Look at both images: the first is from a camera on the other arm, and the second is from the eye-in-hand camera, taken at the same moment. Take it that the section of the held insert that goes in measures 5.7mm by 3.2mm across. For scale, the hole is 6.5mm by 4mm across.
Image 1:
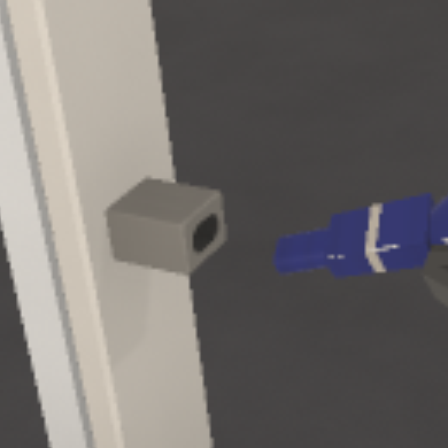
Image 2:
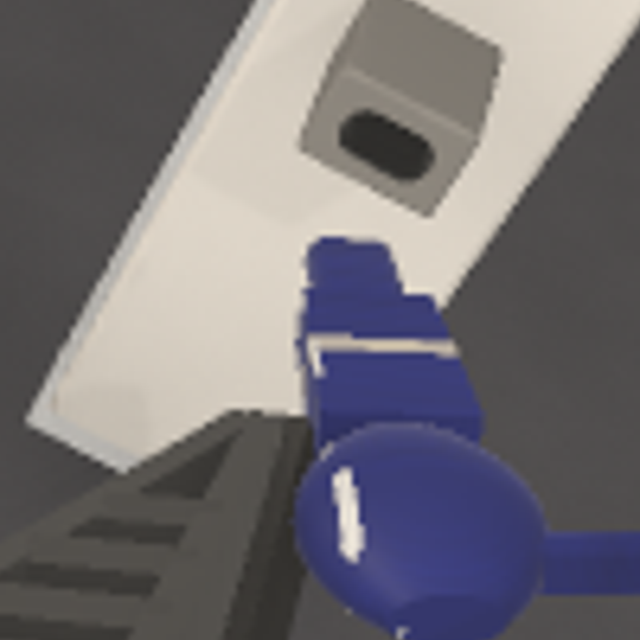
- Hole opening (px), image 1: [205, 233]
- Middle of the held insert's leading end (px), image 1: [280, 255]
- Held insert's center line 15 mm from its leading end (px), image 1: [381, 237]
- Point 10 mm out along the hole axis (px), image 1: [268, 245]
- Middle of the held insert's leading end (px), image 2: [348, 258]
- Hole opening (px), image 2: [386, 146]
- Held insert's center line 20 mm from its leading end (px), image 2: [392, 424]
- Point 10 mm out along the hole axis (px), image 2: [359, 228]
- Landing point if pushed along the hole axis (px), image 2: [380, 162]
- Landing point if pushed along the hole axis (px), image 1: [207, 241]
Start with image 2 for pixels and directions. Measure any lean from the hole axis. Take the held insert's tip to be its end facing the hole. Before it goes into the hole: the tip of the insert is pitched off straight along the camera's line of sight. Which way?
Away from the lens
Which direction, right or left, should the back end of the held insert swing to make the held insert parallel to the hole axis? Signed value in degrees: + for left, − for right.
15
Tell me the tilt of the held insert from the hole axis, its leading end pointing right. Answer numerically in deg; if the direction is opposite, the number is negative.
-15
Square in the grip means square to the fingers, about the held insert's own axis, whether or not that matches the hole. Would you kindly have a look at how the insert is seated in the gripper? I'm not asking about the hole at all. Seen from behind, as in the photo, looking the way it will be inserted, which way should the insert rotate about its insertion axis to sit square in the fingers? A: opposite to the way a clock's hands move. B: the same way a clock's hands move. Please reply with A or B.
A
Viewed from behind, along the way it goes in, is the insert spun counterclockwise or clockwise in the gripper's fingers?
clockwise
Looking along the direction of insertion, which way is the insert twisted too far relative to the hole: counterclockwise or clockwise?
counterclockwise
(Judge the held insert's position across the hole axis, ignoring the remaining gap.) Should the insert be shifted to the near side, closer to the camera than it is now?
Yes
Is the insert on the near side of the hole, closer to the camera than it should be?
No
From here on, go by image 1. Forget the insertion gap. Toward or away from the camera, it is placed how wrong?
Too far away from the camera
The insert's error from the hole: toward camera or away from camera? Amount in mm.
Away from camera, 1.0 mm.
